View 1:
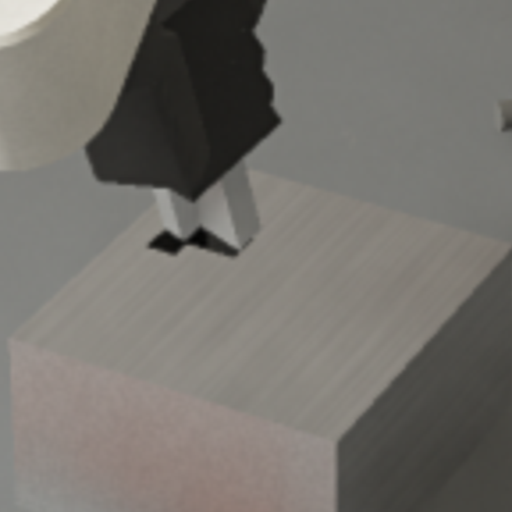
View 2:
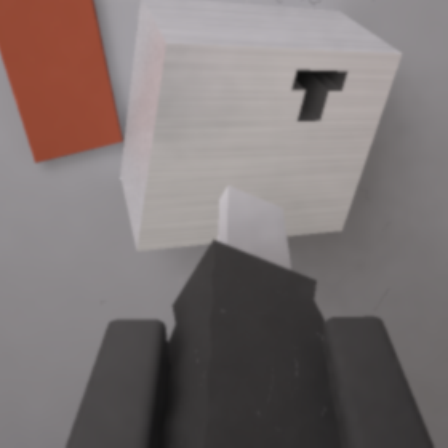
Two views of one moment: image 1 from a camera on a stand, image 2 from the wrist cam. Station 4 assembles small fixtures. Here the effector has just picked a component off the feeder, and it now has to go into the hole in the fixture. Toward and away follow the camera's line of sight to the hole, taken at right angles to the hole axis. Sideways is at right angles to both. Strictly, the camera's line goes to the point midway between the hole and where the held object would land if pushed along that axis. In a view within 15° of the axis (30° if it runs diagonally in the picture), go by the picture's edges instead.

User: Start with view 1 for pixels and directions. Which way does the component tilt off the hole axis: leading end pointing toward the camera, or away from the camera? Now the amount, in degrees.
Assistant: away, 16 degrees

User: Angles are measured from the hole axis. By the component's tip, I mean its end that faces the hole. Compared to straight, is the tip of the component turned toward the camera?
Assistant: No

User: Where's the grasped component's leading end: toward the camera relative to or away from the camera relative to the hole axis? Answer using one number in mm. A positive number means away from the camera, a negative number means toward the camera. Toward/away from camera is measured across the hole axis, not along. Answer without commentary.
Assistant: -30

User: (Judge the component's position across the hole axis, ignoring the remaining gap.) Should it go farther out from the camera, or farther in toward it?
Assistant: Farther out from the camera, 30 mm.

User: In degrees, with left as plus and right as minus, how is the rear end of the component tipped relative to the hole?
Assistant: +10°

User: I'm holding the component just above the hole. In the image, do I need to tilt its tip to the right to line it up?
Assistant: No

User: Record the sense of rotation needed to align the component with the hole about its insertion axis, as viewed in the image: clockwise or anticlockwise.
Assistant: anticlockwise
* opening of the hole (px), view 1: (205, 236)
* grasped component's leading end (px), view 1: (222, 222)
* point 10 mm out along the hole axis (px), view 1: (205, 185)
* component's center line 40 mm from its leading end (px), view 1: (174, 49)
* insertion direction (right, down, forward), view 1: [0.00, 0.89, 0.45]
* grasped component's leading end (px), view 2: (241, 217)
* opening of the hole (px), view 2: (315, 96)
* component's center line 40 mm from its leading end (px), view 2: (246, 407)
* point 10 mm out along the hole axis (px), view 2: (335, 116)
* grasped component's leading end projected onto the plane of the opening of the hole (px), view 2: (211, 157)
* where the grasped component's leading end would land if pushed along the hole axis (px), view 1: (223, 340)

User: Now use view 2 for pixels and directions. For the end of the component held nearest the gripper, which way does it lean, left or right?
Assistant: left

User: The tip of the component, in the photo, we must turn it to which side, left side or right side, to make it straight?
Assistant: left

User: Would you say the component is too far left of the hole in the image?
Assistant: Yes

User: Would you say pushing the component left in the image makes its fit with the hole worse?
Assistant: Yes
